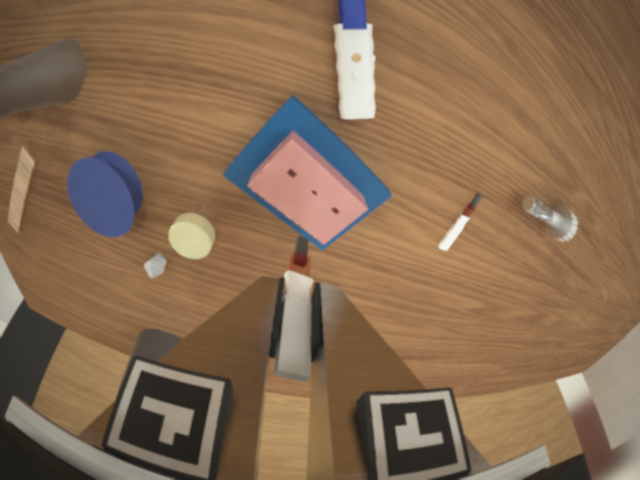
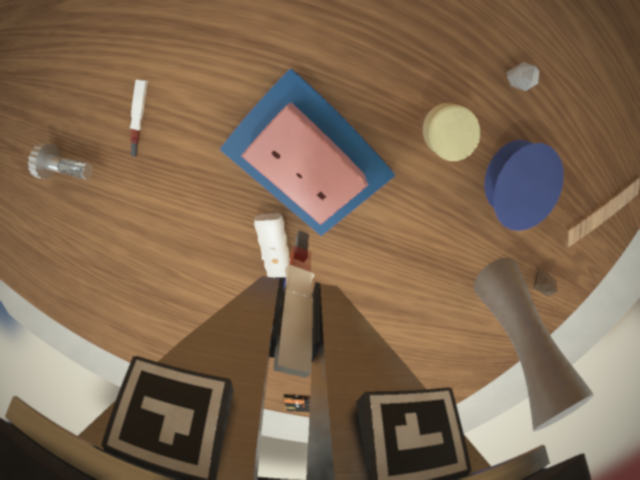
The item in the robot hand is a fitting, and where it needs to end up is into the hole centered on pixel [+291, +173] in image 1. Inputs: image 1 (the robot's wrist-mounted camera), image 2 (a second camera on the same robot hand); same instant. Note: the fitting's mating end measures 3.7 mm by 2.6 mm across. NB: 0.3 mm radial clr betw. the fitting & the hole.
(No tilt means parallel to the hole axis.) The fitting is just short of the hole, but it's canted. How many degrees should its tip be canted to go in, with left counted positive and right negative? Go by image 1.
+2°
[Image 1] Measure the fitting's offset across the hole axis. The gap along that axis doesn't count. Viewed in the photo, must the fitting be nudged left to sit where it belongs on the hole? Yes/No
Yes
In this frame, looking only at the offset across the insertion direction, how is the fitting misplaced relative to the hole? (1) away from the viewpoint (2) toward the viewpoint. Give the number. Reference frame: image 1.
1
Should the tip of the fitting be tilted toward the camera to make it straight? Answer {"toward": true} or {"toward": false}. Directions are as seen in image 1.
{"toward": true}
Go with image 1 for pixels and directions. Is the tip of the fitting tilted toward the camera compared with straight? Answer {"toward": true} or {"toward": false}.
{"toward": false}
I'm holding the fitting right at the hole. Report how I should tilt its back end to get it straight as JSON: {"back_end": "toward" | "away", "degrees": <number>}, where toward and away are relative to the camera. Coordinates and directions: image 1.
{"back_end": "away", "degrees": 2}
